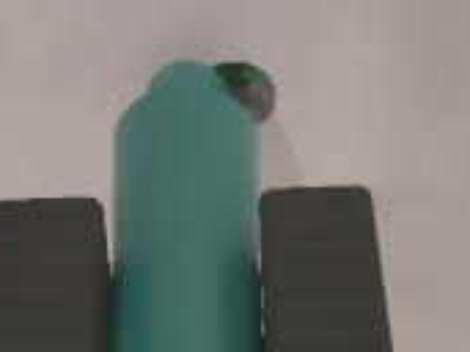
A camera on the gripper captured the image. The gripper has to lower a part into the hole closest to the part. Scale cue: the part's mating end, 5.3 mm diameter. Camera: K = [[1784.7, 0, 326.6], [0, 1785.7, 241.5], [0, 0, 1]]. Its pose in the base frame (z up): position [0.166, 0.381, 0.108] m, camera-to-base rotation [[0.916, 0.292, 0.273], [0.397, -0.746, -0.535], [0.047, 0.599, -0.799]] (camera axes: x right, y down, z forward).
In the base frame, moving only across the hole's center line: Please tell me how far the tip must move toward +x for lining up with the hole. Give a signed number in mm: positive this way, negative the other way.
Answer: 3.2
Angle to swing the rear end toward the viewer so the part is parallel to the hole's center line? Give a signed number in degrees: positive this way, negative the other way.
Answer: 0
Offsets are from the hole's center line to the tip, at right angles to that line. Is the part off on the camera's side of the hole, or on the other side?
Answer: the camera's side
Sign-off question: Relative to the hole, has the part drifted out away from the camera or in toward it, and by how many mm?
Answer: In toward the camera, 0.7 mm
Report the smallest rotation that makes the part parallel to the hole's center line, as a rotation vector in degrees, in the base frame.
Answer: [0, -1, 0]
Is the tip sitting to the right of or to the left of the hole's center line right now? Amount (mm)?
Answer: Left, 3.1 mm
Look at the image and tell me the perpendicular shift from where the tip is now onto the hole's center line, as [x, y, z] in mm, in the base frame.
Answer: [3.2, 0.5, 0.0]
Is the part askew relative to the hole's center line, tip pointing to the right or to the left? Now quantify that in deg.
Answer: Left, 1°
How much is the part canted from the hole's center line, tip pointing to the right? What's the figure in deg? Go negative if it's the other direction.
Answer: -1
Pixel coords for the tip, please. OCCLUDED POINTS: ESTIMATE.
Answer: (186, 93)
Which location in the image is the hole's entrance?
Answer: (234, 98)
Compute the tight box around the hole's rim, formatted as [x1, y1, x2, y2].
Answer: [193, 62, 275, 132]
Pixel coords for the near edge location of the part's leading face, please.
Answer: (186, 58)
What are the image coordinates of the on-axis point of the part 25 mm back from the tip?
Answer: (186, 337)
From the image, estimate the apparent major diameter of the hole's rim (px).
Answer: 83 px
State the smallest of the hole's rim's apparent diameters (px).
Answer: 70 px
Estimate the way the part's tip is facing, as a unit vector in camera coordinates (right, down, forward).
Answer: [-0.06, -0.60, 0.80]
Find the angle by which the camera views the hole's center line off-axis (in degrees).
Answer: 32°
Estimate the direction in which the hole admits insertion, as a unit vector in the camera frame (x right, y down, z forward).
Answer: [-0.05, -0.60, 0.80]
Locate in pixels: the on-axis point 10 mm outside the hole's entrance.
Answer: (235, 184)
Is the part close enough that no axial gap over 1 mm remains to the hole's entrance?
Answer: Yes
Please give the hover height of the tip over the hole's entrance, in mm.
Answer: 0.6 mm
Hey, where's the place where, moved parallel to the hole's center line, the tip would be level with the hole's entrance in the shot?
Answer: (186, 88)
